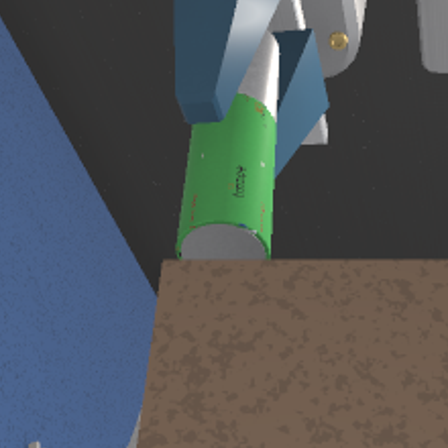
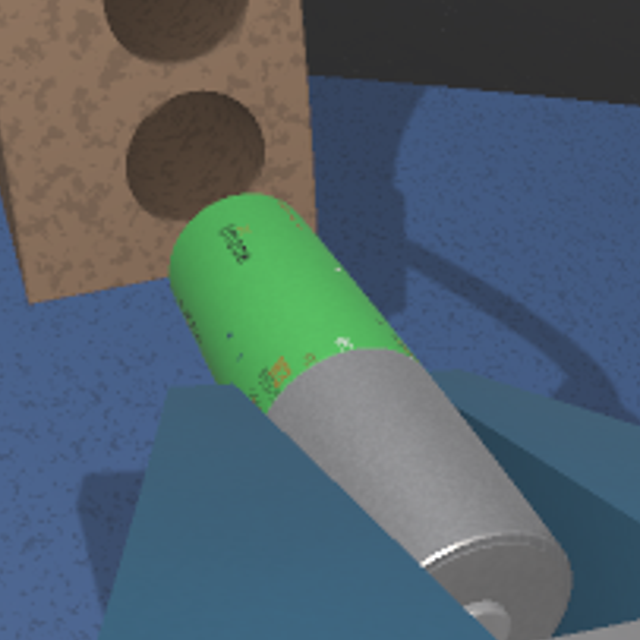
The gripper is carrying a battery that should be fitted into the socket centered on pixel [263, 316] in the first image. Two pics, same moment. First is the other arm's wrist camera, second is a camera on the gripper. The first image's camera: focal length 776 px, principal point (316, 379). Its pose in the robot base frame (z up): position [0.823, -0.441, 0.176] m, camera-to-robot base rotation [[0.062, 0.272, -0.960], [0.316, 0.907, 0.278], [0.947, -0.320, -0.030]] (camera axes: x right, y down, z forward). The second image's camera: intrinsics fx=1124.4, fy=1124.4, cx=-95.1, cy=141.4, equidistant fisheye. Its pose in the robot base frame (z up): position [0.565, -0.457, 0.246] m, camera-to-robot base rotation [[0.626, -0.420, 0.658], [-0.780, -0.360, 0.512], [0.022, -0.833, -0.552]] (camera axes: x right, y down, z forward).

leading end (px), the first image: (223, 254)
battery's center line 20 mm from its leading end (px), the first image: (229, 183)
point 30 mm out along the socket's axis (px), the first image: (268, 200)
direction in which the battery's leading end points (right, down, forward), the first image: [0.00, 0.84, -0.55]
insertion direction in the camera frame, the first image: [0.00, 0.84, -0.54]
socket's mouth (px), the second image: (196, 160)
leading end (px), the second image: (241, 262)
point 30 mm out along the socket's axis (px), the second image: (268, 257)
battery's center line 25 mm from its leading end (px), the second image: (307, 366)
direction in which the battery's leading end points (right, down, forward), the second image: [-0.01, -0.32, 0.95]
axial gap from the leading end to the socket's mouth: 14.3 mm
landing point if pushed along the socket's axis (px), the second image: (210, 217)
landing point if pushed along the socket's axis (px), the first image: (218, 313)

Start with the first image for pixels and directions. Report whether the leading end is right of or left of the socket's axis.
left

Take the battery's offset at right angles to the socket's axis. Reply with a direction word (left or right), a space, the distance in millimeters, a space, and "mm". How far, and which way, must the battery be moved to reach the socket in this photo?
right 8.4 mm
